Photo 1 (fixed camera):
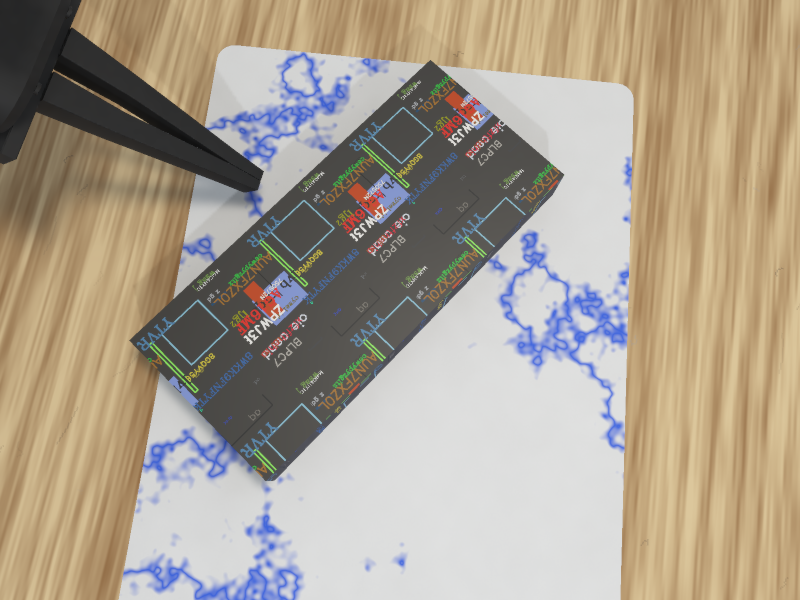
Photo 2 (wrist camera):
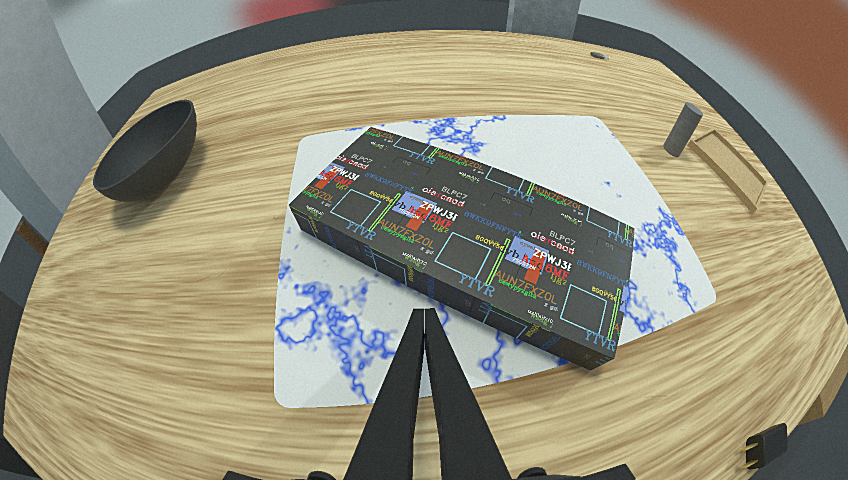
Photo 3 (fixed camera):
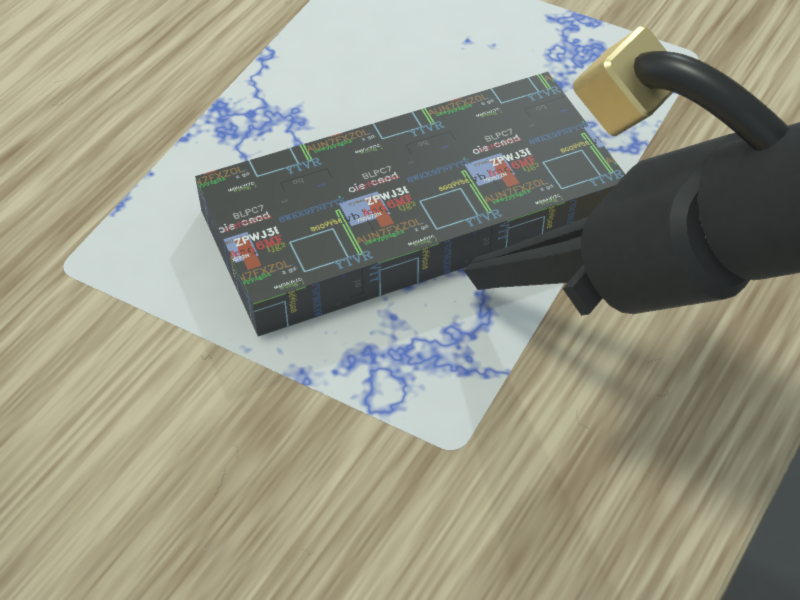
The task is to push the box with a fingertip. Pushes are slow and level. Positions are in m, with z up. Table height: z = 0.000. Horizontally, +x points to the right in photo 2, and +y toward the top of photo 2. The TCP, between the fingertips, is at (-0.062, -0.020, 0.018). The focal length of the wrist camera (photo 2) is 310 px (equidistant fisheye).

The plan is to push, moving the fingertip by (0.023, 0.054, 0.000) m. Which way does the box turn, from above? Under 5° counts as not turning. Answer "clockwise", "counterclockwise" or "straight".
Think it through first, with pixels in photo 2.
The push goes from (424, 320) to (464, 230).
In photo 2, it goes mostly up.
The center of mass is at (467, 227). Projected to the push's height, it's at (467, 222).
The push's line passes through the center of mass.
Pushing up, through the center of mass, slides it with almost no turn.
Answer: straight
